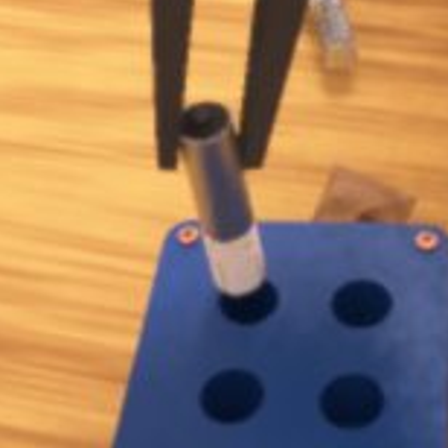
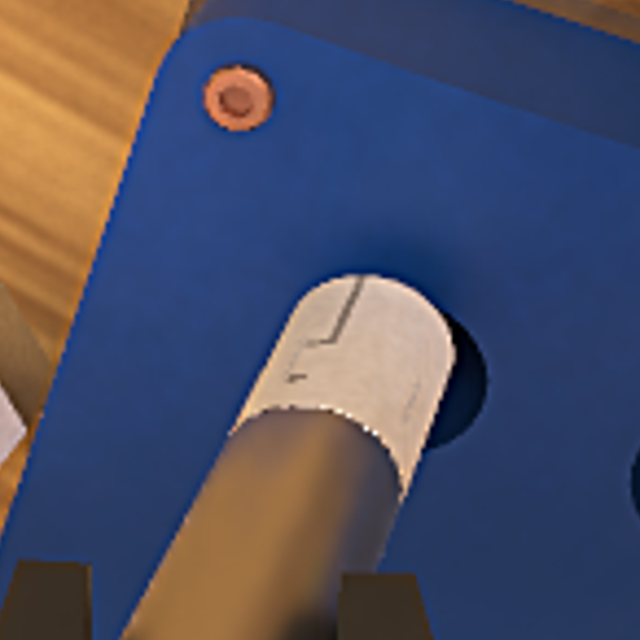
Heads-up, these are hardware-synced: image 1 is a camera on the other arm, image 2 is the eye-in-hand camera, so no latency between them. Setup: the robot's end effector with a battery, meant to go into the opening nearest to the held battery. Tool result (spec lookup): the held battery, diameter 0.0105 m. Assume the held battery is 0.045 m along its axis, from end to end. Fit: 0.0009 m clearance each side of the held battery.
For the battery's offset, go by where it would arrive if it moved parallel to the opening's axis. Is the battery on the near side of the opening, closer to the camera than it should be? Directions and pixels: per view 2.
Yes
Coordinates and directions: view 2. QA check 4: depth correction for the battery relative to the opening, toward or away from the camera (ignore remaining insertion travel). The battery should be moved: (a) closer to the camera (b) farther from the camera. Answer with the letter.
b
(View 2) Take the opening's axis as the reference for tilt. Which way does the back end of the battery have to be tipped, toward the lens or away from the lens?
Toward the lens
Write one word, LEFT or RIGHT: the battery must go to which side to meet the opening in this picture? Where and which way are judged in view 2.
RIGHT
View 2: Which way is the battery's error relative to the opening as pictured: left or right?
Left
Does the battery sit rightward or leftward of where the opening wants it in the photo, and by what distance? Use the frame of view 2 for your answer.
Leftward, 2.0 mm
